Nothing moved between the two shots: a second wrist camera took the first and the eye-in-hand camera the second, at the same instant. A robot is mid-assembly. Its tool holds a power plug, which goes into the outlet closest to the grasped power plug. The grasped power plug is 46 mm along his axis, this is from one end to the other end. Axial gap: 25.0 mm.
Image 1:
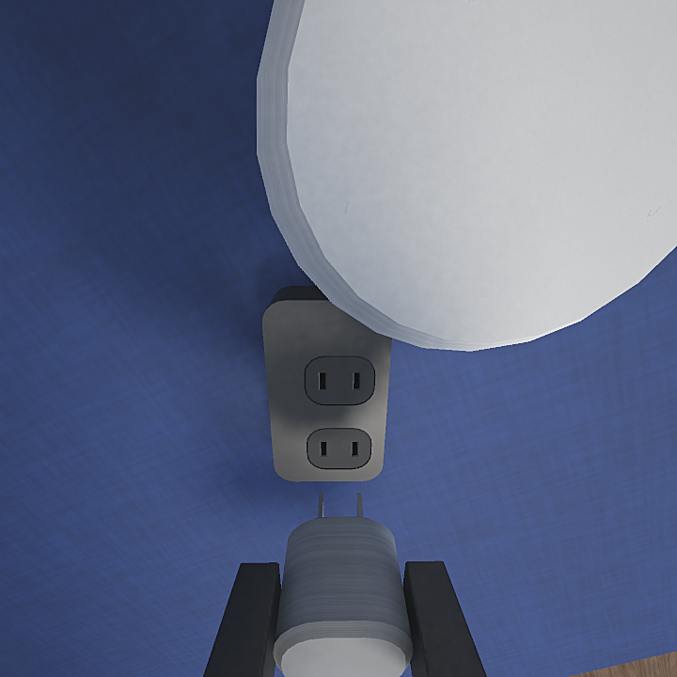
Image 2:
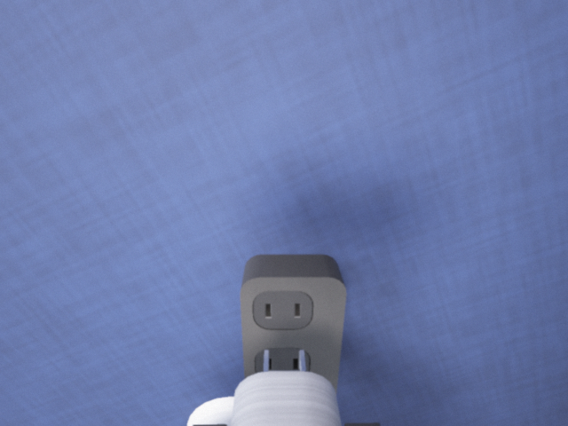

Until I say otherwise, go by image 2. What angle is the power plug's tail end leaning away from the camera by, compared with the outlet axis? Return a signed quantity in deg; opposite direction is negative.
0
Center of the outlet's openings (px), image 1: (339, 449)
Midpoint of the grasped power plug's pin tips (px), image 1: (340, 499)
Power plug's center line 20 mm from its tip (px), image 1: (341, 555)
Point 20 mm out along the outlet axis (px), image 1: (339, 487)
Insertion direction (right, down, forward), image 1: [-0.01, -0.39, 0.92]
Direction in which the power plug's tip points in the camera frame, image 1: [-0.01, -0.39, 0.92]
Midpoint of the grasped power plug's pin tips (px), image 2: (284, 355)
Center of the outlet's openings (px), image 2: (283, 310)
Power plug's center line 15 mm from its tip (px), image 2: (284, 392)
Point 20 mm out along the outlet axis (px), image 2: (283, 345)
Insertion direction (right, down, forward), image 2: [-0.01, -0.39, 0.92]
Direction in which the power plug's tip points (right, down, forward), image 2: [-0.01, -0.39, 0.92]
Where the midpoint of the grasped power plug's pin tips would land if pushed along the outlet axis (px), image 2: (283, 310)
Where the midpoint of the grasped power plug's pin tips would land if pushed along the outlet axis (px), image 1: (338, 449)
